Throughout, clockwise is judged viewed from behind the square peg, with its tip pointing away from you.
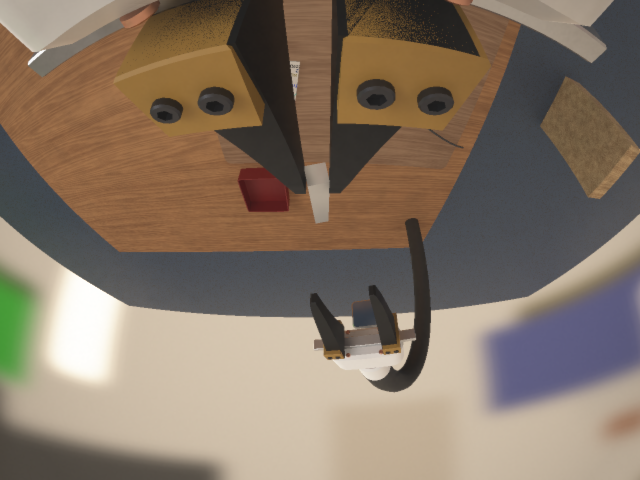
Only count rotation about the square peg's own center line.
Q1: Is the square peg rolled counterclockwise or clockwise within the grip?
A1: counterclockwise
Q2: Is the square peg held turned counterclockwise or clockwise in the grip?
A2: counterclockwise
